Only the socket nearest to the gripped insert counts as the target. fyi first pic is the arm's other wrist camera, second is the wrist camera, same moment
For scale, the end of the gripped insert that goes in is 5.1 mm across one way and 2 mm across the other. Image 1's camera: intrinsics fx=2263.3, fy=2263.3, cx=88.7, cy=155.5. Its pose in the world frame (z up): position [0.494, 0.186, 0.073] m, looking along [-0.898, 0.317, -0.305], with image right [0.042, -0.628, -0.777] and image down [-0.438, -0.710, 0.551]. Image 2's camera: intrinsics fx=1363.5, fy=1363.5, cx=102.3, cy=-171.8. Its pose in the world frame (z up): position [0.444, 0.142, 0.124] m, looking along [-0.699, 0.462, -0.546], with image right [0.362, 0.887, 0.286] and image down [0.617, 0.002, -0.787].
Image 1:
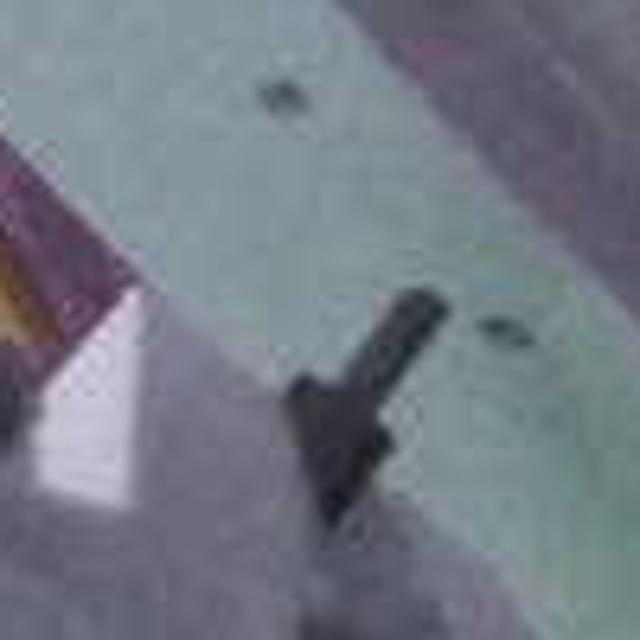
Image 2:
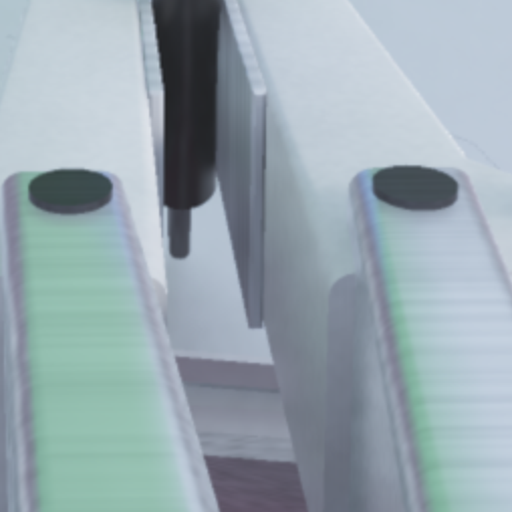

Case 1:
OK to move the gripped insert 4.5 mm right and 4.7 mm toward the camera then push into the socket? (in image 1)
No. That move goes the wrong way. Swing the gripped insert's back end 4° left and 7° toward the camera, pivoting on its leading end. Move the gripped insert 4.5 mm right and 4.7 mm away from the camera. Then push it straight in.
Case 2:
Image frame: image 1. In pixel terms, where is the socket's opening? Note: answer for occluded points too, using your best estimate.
(505,333)
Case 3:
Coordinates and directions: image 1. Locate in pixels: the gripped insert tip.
(429,297)
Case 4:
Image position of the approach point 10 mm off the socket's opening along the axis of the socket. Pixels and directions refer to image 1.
(396,461)
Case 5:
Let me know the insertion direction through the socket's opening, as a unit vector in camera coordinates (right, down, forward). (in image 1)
[0.66, -0.69, 0.29]
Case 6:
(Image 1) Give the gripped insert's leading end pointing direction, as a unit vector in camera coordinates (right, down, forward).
[0.61, -0.78, 0.18]
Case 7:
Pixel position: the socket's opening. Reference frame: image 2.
(116,229)
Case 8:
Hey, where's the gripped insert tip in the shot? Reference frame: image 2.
(178,240)
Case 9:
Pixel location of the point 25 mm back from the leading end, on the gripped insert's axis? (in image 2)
(185,29)
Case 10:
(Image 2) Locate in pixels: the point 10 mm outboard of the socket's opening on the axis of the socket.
(127,160)
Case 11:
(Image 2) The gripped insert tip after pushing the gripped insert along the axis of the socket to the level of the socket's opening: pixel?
(174,260)
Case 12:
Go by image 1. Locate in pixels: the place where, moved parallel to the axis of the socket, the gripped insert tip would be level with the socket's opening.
(463,258)
